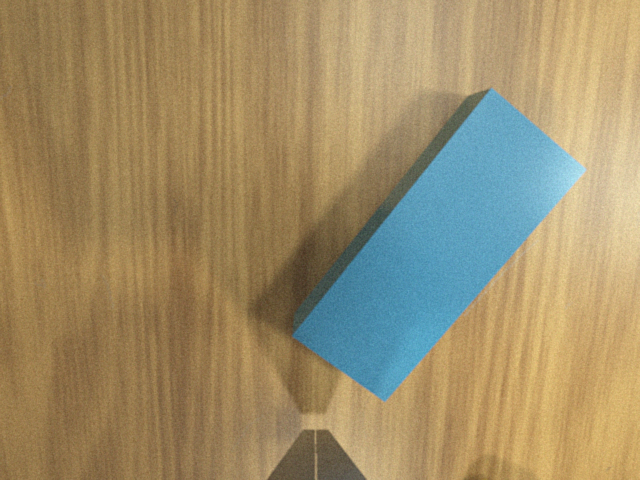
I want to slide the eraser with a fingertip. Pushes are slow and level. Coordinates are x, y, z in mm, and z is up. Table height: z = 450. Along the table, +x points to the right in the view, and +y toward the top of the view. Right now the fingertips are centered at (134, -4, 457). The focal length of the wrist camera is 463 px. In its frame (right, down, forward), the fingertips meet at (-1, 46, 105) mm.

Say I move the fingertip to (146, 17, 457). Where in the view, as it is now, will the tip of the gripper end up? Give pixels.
(374, 359)

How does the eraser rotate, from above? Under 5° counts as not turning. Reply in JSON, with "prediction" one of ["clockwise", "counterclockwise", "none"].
{"prediction": "none"}

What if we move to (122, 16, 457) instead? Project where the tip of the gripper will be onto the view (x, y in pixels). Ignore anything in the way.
(259, 363)

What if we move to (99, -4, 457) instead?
(161, 445)
